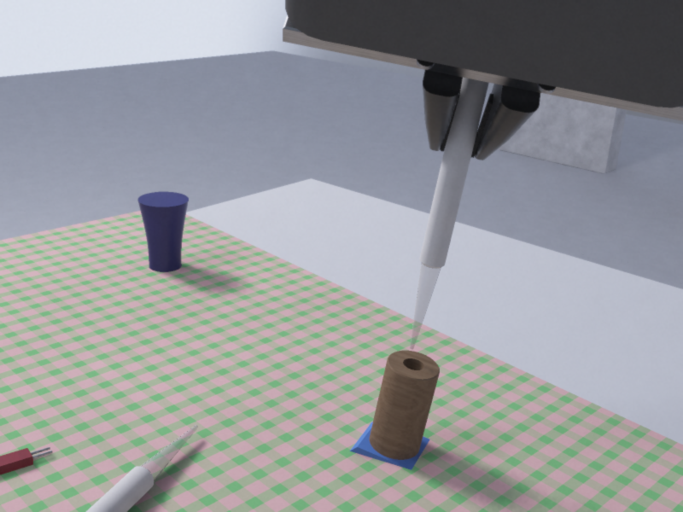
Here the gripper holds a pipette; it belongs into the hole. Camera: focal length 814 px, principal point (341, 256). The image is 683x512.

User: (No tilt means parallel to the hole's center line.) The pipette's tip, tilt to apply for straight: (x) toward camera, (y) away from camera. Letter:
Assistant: y

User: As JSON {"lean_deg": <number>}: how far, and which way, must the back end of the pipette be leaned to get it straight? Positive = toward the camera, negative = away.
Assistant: {"lean_deg": 2.7}

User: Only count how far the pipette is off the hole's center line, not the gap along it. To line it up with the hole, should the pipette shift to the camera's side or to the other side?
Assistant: the camera's side

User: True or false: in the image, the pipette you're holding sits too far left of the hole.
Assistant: True

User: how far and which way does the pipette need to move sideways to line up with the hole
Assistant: 2.1 mm right

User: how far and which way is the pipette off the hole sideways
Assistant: 2.1 mm left
